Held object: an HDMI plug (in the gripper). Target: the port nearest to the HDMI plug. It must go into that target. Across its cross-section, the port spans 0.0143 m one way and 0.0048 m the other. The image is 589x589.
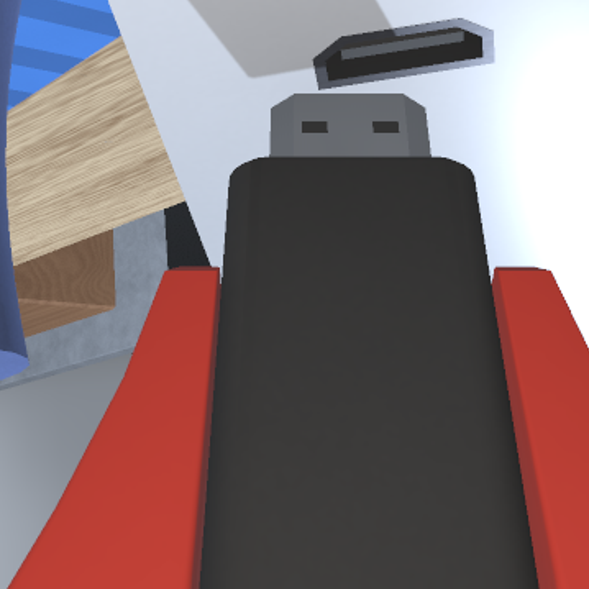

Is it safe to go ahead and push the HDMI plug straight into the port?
No. Swing the HDMI plug's back end 4 degrees to the right and 7 degrees away from the viewer, pivoting on its leading end. Roll it 8 degrees anticlockwise, as seen from its back end. Shift the HDMI plug 5.8 mm to the right and 3.4 mm toward the viewer. Then slide it straight in.

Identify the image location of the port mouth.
[403, 52]

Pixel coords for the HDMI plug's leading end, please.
[348, 109]

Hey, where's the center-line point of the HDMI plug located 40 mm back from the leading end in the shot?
[367, 576]

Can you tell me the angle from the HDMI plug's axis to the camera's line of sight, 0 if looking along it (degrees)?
46 degrees

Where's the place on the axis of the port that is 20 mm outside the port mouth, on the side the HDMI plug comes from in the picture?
[442, 248]

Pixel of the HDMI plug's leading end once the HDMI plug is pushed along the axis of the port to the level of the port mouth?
[344, 85]

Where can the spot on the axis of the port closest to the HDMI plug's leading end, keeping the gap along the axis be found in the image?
[408, 75]

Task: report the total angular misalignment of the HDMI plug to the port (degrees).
8 degrees
